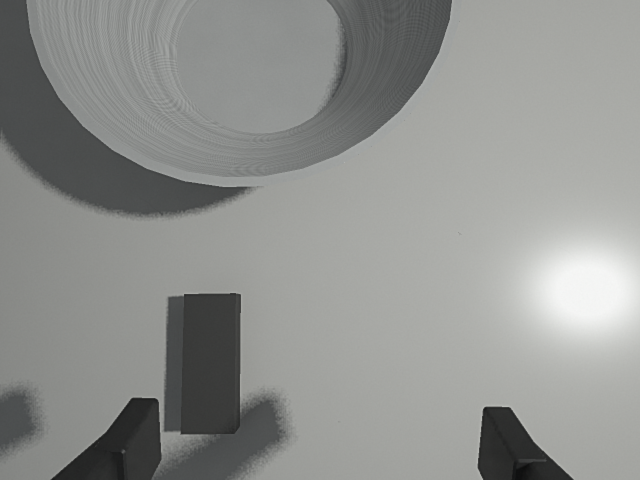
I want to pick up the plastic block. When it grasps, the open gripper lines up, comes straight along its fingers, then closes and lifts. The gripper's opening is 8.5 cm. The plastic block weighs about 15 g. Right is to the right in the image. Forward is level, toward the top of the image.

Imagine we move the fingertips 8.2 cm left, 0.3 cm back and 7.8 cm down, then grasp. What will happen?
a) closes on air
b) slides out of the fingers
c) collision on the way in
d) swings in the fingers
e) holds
c

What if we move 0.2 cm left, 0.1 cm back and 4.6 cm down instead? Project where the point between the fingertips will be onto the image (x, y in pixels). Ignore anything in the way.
(315, 407)

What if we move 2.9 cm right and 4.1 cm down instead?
(402, 405)

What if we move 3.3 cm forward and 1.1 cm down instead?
(319, 309)

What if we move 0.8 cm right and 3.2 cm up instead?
(356, 472)

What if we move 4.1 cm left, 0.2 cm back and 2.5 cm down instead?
(190, 420)

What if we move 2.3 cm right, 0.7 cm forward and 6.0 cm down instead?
(380, 377)

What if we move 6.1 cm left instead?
(92, 433)
